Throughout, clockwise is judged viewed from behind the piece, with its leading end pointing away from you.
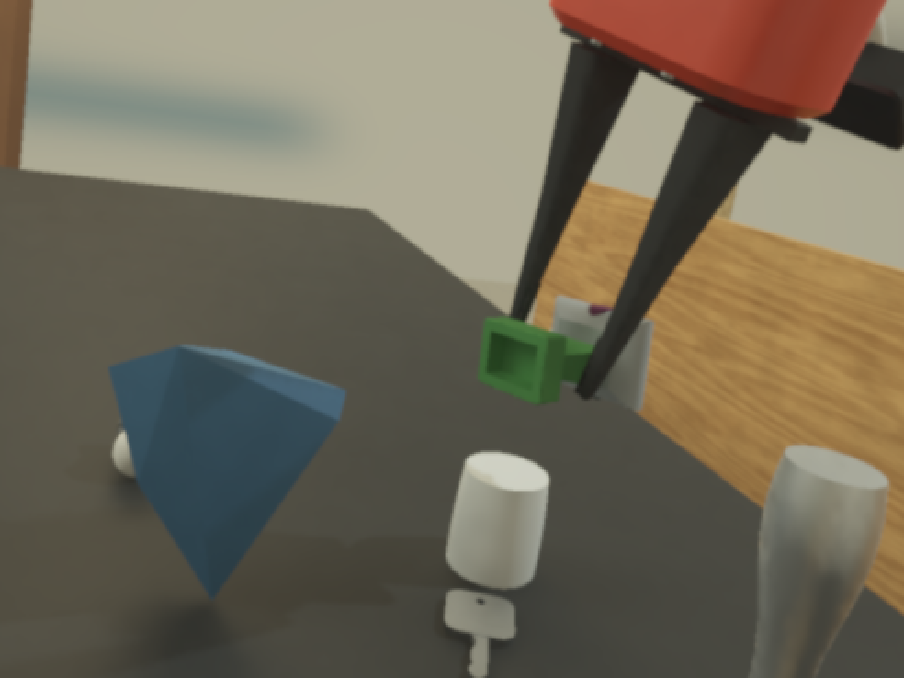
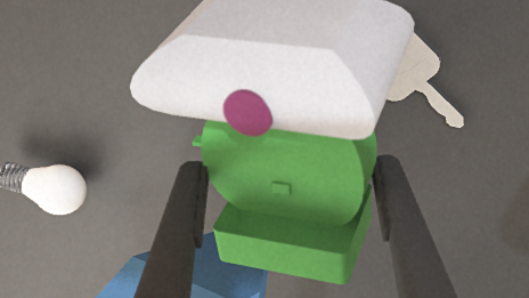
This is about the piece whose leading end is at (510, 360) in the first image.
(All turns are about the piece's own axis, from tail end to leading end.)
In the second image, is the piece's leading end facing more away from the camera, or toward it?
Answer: away
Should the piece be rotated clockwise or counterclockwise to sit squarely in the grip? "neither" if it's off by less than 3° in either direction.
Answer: counterclockwise
